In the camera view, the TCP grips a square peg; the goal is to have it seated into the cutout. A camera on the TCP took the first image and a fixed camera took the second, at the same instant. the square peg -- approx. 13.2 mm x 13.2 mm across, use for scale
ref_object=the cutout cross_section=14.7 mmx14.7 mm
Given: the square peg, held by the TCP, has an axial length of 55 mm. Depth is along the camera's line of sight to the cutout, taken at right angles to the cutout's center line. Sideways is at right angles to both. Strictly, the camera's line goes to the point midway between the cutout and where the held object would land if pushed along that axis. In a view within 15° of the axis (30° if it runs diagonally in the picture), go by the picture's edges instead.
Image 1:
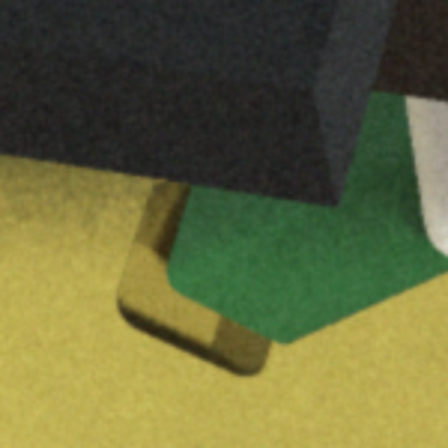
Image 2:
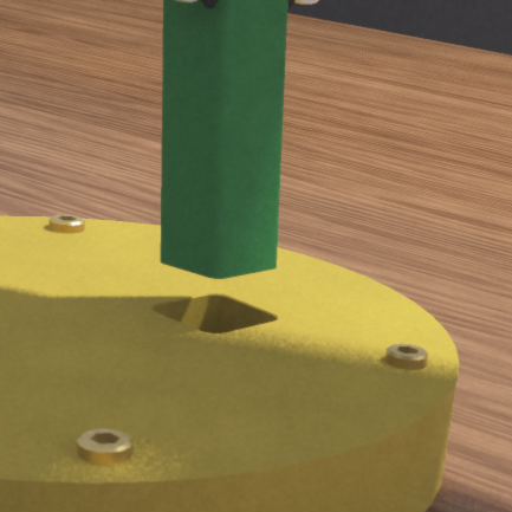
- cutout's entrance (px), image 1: [209, 277]
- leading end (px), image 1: [248, 251]
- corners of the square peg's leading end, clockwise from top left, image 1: [203, 150], [330, 220], [293, 351], [161, 284]
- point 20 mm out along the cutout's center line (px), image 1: [322, 206]
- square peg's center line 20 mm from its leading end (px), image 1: [381, 182]
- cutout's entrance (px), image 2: [214, 312]
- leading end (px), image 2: [218, 264]
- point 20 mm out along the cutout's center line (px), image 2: [223, 181]
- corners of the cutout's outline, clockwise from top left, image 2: [145, 306], [217, 291], [283, 318], [212, 335]
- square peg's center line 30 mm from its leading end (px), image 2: [224, 56]
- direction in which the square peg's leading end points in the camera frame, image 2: [-0.07, 0.93, 0.35]
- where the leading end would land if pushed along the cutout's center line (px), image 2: [215, 312]
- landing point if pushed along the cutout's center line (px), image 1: [208, 277]
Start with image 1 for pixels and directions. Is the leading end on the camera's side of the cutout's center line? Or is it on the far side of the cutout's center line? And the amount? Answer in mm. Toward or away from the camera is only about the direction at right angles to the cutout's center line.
0 mm
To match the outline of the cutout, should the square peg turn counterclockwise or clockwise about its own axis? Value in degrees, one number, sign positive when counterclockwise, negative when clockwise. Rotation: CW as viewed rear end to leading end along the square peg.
0.0
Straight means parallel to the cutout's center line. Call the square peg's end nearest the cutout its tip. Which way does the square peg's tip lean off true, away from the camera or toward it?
Toward
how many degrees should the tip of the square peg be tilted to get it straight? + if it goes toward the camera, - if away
-1.9°
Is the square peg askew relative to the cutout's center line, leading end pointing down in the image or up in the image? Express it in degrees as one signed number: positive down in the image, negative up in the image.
-2.8
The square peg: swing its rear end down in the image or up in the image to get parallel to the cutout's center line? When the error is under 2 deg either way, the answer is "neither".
up
